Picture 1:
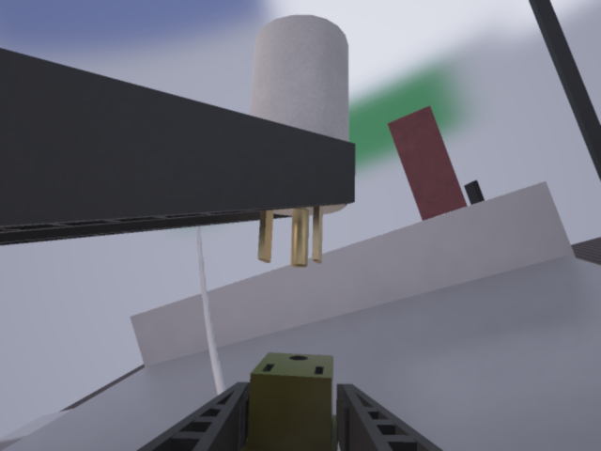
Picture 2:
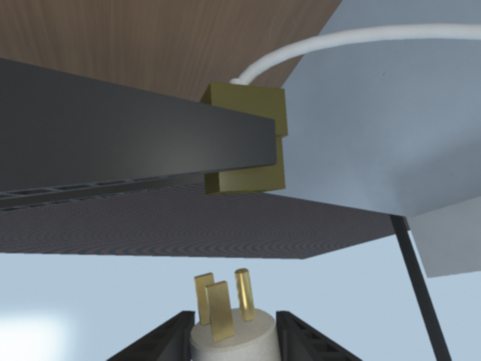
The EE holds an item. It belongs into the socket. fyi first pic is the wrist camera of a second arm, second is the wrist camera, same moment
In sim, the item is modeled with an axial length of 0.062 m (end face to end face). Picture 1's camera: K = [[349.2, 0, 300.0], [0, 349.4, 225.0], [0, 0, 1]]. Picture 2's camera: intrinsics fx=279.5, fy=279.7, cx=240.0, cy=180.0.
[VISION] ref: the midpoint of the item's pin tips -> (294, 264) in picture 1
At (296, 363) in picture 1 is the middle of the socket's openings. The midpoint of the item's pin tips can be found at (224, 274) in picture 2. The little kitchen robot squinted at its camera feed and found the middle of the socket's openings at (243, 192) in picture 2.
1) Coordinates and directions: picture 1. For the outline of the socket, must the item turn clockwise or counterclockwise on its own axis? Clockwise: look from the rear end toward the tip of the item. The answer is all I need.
Counterclockwise
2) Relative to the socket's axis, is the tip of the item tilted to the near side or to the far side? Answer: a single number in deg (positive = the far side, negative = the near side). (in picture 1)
-5
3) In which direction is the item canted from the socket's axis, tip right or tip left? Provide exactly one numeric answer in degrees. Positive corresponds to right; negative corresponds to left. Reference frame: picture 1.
-1
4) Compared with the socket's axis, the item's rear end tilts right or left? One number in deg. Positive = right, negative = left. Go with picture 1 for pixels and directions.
1
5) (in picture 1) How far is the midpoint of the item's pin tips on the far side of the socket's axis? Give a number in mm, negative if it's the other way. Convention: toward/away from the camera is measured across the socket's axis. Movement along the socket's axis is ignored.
-8
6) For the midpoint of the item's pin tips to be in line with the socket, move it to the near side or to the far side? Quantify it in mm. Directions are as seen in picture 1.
8 mm to the far side
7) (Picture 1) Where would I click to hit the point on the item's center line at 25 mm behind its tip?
(298, 170)
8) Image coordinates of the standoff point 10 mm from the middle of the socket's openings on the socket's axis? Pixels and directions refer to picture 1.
(296, 324)
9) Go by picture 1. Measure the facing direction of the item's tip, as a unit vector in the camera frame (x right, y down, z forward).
[-0.03, 0.98, -0.21]
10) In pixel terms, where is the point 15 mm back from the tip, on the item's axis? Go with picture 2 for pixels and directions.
(231, 322)
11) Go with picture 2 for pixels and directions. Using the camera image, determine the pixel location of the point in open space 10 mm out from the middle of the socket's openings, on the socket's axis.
(245, 222)
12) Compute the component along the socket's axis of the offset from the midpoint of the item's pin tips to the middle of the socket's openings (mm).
26
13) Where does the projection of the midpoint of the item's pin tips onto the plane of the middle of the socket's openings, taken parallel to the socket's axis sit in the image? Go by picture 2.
(220, 193)
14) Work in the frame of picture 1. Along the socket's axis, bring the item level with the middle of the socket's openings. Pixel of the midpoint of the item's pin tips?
(292, 372)
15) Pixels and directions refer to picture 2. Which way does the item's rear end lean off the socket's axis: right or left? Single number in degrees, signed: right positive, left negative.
5
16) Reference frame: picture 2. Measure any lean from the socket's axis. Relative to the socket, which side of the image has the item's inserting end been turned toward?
Left
